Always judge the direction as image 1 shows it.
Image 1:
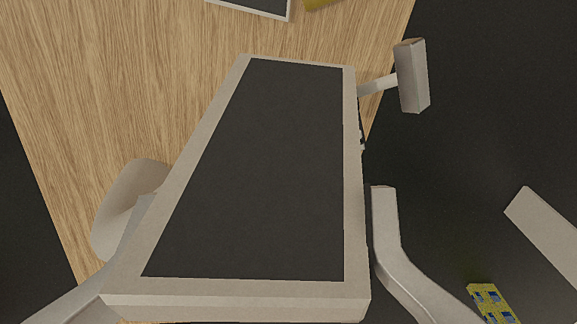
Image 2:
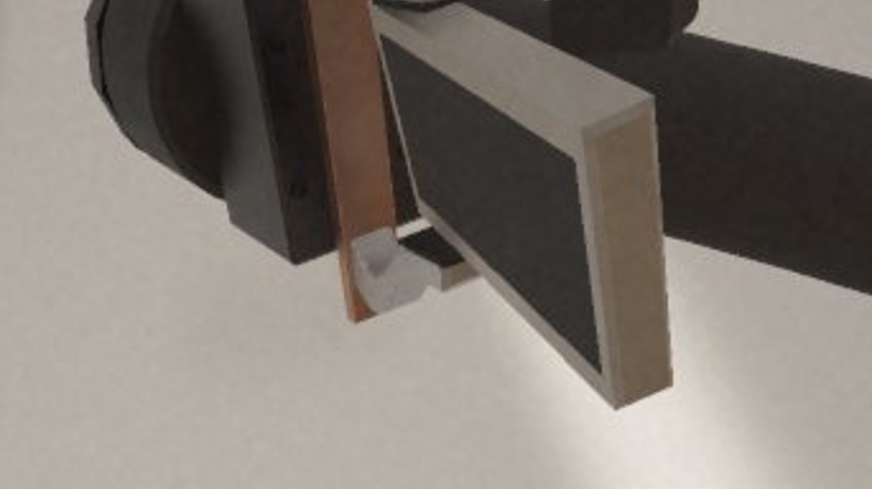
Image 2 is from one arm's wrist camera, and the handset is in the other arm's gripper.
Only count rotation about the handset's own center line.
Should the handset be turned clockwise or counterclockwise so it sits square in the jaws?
Counterclockwise
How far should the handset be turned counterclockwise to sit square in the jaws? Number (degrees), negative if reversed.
9.1
